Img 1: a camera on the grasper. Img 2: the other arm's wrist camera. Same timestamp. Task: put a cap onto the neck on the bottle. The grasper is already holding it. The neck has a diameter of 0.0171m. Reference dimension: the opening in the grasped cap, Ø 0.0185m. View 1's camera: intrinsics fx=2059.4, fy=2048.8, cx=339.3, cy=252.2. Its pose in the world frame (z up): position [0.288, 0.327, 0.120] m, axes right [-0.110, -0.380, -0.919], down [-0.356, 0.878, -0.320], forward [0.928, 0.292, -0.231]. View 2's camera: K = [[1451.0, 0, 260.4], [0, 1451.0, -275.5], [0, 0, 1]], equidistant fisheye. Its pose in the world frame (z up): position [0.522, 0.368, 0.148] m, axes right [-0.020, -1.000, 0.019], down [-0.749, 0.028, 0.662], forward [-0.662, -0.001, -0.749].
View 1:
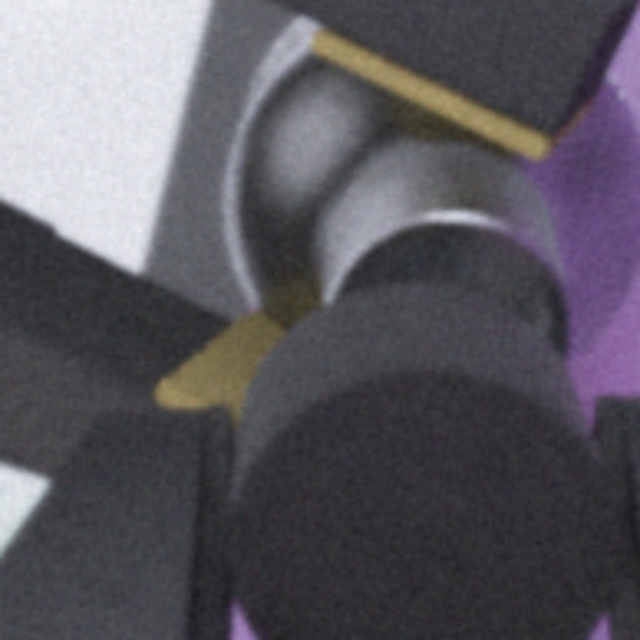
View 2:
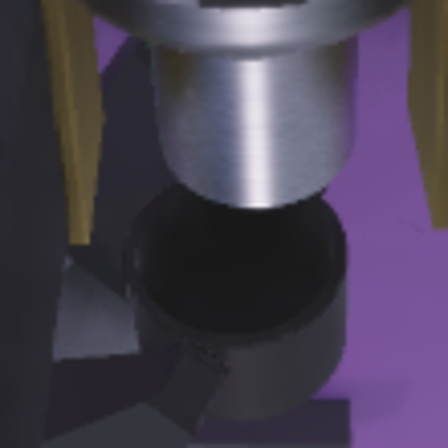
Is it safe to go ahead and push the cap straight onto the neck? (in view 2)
Not yet. Swing the cap's rear end 2° nearer to the camera, pivoting on its leading end. Move the cap 3 mm to the right and 2 mm further from the camera. Then slide it straight on.
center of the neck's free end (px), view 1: (447, 334)
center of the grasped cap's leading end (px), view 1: (410, 445)
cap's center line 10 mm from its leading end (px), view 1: (419, 515)
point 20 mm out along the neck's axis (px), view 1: (457, 453)
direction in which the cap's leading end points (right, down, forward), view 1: [-0.02, -0.31, 0.95]
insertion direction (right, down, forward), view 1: [0.02, -0.31, 0.95]
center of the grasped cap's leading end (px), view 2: (234, 251)
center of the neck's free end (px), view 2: (257, 133)
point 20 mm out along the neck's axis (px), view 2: (262, 265)
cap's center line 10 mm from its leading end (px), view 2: (240, 306)
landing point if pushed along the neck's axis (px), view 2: (228, 149)
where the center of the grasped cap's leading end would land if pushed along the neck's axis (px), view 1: (408, 357)
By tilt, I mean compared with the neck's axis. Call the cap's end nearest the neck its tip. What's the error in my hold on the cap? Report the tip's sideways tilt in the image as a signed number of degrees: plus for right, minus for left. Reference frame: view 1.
-2°
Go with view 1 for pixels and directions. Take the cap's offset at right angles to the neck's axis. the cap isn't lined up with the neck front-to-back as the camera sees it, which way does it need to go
forward, toward the camera
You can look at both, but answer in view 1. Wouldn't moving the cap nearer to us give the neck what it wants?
Yes
